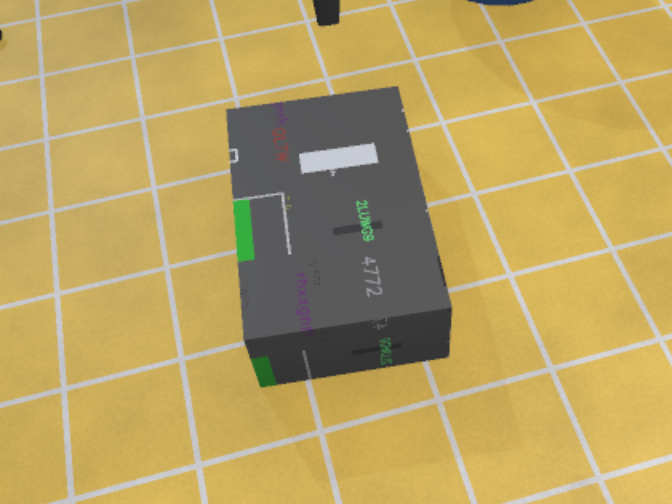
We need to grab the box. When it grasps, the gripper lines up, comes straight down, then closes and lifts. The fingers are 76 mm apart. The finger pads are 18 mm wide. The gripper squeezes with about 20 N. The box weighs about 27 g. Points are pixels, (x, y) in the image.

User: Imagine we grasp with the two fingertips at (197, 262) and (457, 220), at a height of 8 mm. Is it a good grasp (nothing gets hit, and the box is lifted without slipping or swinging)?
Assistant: Yes
